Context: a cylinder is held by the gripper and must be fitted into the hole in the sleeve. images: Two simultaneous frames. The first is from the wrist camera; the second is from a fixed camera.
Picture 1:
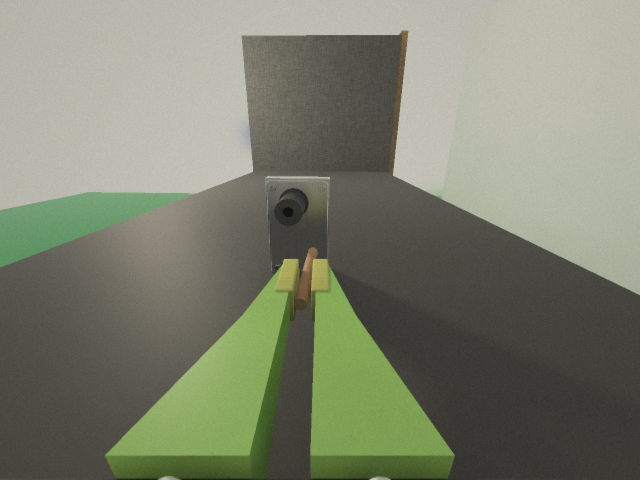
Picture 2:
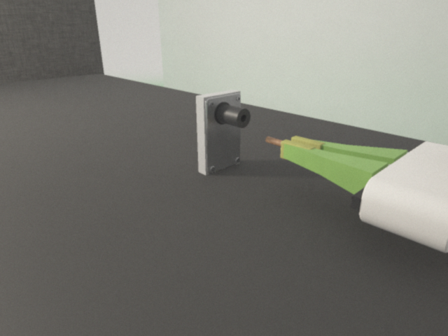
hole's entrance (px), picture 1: x=288, y=212
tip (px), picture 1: x=312, y=251
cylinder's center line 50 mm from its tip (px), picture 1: x=301, y=296
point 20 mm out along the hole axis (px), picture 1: x=283, y=221
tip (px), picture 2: x=267, y=139
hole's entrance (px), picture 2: x=243, y=118
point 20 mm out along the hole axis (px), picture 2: x=259, y=122
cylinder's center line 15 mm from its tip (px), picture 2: x=279, y=143
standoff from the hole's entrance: 15.8 mm
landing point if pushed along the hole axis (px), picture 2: x=255, y=135
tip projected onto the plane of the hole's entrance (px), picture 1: x=314, y=242

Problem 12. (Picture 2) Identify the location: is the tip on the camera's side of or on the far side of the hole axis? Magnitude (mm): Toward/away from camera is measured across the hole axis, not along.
far side, 23.5 mm

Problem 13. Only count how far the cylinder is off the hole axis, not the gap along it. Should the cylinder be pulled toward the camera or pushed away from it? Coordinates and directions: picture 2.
pulled

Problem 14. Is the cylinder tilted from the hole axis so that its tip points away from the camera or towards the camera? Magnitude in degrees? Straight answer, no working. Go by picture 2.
away, 2°
